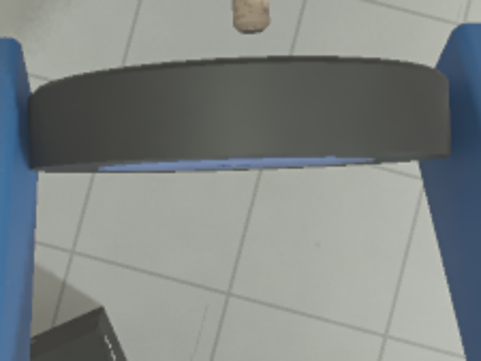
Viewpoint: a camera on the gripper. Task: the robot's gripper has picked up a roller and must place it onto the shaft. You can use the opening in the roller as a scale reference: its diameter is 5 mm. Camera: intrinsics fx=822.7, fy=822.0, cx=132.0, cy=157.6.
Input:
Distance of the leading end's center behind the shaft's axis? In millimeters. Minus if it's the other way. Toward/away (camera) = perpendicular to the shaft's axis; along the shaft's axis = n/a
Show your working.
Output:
Leading end at [231, 89], shaft at [251, 31]
Gap along the axis ≈ 6.5 mm
Pushed straight on, it lands at [229, 39]
Its miss has a component of 6.9 px away from the viewer
Scale that way ≈ 1.51 px/mm
Offset = 6.9 / 1.51 = 4.6 mm
Final answer: 4.6
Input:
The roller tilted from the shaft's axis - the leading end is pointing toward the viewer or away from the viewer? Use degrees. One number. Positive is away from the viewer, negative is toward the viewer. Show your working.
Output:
If it were straight, the roller would be seen about 83° from end-on
It's seen about 83° from end-on
Its rear end leans 83 - 83 = 0°
Final answer: 0
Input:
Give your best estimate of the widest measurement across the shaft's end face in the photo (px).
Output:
24 px
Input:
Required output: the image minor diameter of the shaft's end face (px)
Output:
5 px
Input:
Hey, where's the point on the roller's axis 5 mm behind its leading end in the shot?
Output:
[232, 128]
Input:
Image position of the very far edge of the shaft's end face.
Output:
[251, 34]
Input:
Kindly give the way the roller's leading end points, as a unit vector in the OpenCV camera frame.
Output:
[-0.03, -1.00, 0.05]
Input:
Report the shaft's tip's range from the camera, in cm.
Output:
10.3 cm
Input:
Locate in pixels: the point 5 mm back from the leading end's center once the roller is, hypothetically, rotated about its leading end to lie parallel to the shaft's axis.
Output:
[232, 128]
